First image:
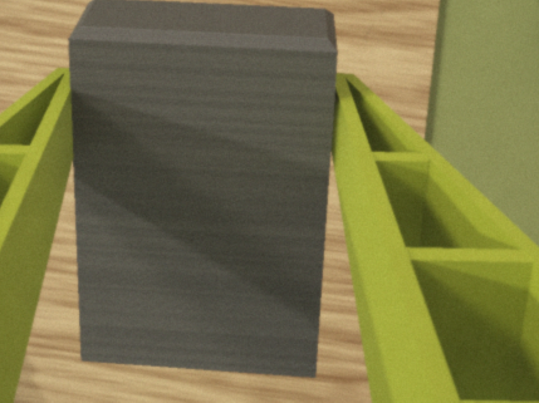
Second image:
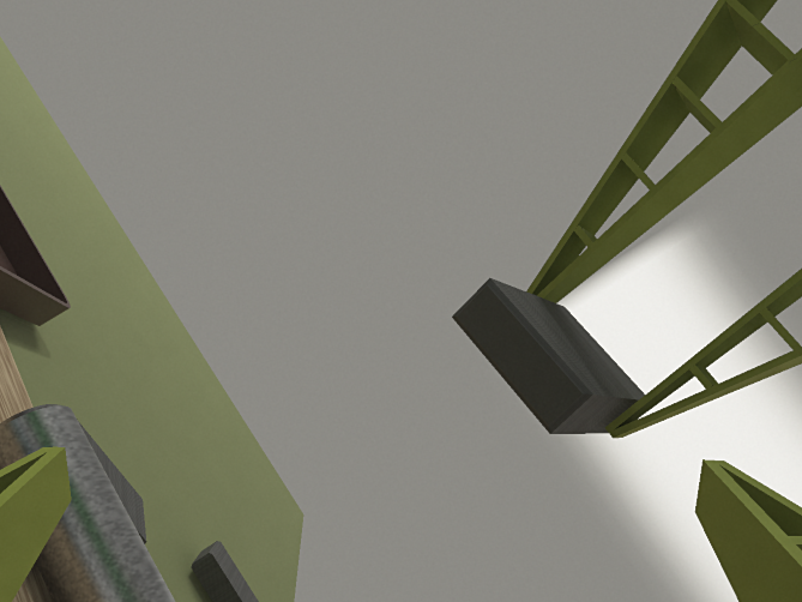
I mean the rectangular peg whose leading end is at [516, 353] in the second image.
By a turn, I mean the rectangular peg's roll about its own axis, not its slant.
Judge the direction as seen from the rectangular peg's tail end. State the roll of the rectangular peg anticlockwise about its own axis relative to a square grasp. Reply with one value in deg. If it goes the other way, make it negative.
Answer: -4.0
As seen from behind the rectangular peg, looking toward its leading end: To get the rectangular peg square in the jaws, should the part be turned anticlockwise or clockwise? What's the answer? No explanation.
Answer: anticlockwise
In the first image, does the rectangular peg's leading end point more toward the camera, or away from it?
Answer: away
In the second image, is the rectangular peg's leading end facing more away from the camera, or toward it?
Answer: toward
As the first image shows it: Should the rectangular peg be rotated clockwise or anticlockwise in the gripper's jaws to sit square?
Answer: anticlockwise
